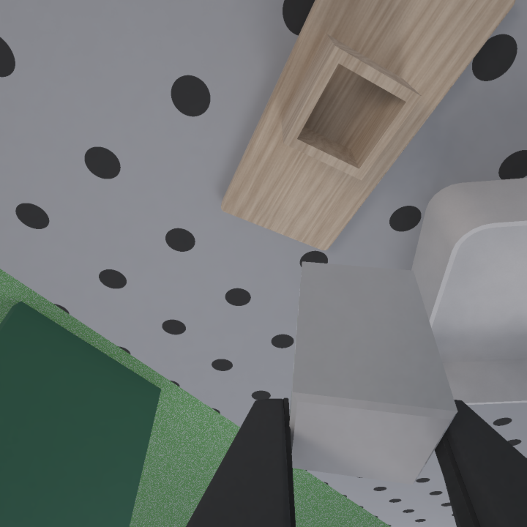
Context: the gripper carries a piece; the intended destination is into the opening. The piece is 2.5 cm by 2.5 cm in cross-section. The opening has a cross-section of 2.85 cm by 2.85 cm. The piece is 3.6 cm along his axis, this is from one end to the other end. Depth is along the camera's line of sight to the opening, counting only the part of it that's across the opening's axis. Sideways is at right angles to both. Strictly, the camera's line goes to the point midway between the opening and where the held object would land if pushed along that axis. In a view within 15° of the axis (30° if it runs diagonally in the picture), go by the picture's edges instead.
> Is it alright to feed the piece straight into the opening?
No. Swing the piece's rear end 5 degrees right and 6 degrees farther from the camera, pivoting on its leading end. Roll it 26 degrees clockwise, as seen from its rear end. Move the piece 17.3 mm right and 13.4 mm closer to the camera. Then guide it straight in.
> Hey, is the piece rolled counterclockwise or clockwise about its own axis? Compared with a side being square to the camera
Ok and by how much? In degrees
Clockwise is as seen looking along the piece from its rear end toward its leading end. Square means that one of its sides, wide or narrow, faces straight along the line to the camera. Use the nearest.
clockwise, 11 degrees
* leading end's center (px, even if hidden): [348, 302]
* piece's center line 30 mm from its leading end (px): [357, 413]
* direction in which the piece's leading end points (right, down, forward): [0.13, -0.60, 0.79]
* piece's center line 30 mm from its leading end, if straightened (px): [376, 419]
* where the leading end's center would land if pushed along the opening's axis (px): [317, 169]
